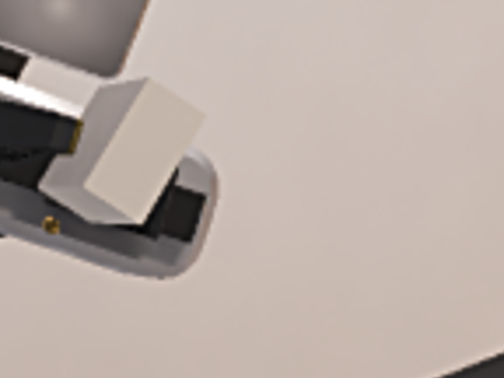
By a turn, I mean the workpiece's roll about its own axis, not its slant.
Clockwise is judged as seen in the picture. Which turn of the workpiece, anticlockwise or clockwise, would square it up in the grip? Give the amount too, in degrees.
Anticlockwise, 14.0°
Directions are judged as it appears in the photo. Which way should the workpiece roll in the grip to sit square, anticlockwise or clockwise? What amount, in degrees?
Anticlockwise, 14.0°
